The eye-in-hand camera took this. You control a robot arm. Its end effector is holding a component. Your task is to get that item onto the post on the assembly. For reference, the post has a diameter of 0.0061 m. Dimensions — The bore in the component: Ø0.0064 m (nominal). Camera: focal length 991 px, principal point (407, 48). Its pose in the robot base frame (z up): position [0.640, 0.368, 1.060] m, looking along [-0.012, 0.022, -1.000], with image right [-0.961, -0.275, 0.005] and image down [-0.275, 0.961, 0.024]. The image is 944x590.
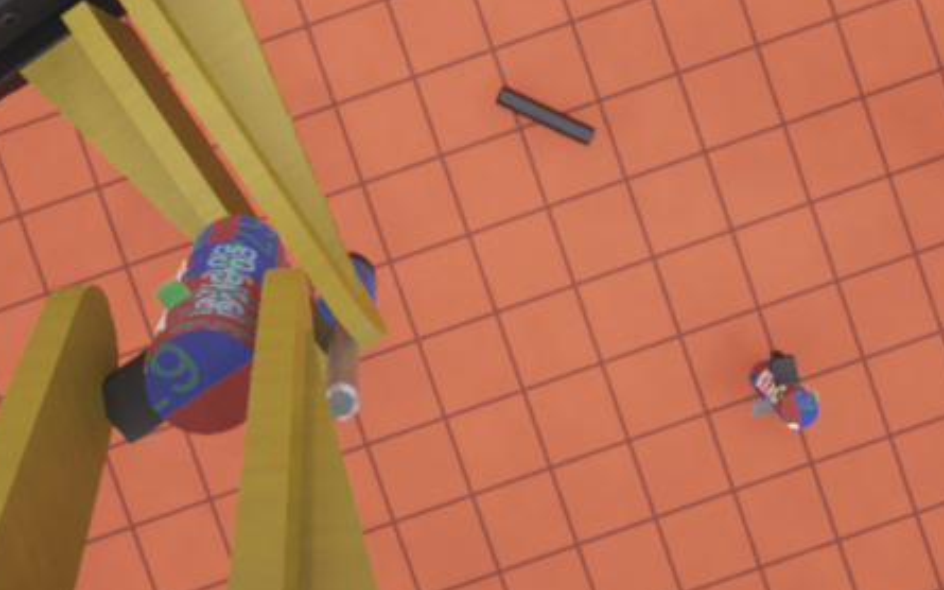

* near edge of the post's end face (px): (344, 391)
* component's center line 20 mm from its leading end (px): (221, 321)
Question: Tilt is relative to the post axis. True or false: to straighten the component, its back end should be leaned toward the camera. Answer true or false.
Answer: true
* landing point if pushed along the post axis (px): (242, 252)
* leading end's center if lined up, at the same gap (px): (340, 413)
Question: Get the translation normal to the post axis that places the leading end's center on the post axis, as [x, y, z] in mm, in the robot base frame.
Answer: [-22.5, 19.9, -0.2]
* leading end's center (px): (239, 258)
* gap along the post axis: 4.6 mm
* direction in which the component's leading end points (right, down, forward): [-0.04, -0.24, 0.97]
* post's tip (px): (340, 403)
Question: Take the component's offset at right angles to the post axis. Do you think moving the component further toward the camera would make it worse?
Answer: Yes
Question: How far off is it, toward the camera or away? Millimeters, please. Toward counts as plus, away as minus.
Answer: +20.6 mm
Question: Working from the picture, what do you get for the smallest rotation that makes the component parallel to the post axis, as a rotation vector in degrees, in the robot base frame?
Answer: [13, 4, 1]
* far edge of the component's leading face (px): (228, 299)
